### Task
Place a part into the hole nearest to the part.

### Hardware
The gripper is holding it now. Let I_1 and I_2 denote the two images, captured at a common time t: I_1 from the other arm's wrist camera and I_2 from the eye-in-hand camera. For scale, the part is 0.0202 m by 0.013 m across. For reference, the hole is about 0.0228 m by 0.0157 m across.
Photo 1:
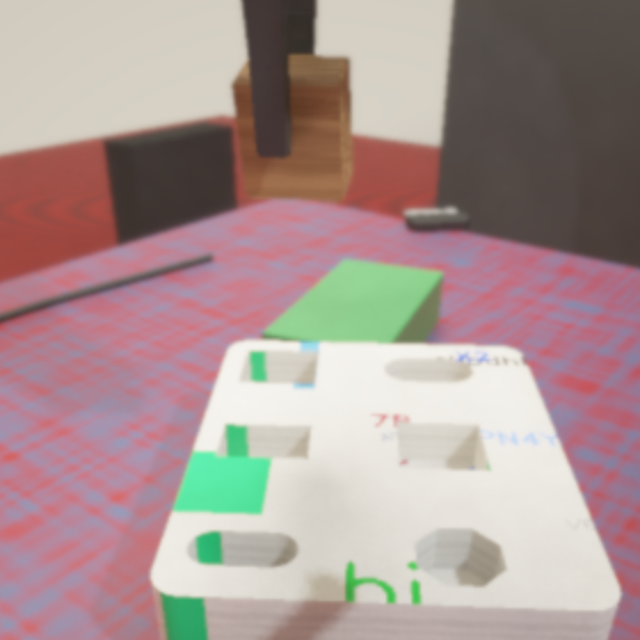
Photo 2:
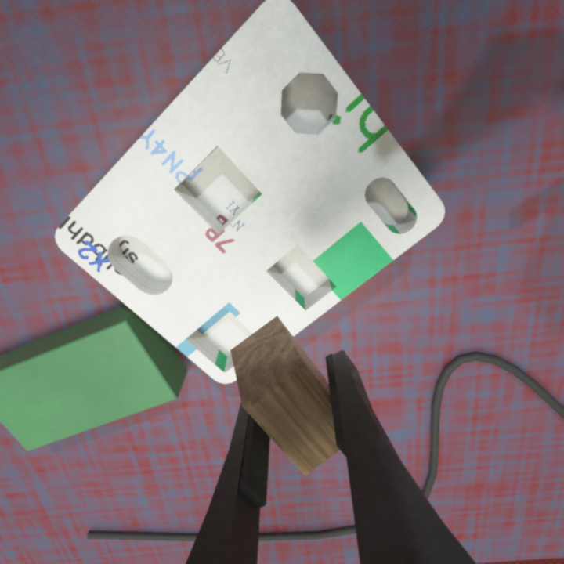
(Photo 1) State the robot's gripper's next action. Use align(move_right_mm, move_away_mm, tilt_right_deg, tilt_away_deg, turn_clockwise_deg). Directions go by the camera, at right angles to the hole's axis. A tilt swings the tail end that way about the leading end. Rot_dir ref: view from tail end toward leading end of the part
align(-9.7, -0.9, 4, 14, -8)
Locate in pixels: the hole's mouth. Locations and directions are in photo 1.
x=264, y=440
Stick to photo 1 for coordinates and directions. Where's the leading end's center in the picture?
x=300, y=186
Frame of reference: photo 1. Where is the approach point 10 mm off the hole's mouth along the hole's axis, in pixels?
x=263, y=405
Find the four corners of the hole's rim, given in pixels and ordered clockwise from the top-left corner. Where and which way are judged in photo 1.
x=224, y=423, x=311, y=425, x=308, y=458, x=214, y=456
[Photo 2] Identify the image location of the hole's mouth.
x=301, y=278
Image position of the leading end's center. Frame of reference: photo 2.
x=278, y=362
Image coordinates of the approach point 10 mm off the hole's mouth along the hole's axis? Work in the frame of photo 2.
x=302, y=290
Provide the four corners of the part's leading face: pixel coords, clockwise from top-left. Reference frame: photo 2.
x=234, y=348, x=275, y=318, x=318, y=374, x=280, y=403
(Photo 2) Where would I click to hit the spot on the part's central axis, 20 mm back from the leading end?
x=299, y=410
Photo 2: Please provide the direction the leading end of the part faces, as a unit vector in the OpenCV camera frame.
[-0.21, -0.27, 0.94]
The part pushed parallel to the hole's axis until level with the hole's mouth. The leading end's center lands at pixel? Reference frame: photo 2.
x=281, y=264
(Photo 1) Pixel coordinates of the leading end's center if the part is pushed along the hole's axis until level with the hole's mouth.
x=303, y=437
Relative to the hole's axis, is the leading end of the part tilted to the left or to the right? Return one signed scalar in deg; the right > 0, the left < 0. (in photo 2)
-13
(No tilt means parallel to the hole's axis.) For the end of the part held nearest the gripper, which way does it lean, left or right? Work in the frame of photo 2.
right
